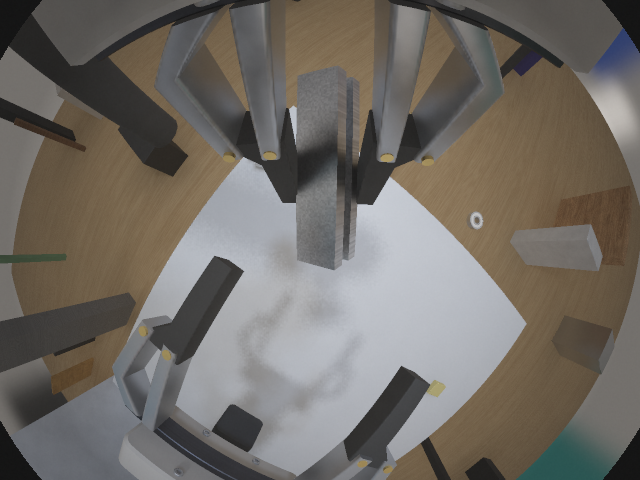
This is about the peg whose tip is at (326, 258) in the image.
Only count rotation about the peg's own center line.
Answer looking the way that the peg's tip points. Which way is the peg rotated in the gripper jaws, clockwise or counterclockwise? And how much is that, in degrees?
clockwise, 31.3°
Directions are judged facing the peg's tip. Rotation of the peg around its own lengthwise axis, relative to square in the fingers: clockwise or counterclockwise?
counterclockwise
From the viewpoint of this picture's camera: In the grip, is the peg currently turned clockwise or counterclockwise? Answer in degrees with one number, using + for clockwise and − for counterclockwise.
31.3
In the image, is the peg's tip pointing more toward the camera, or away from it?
away
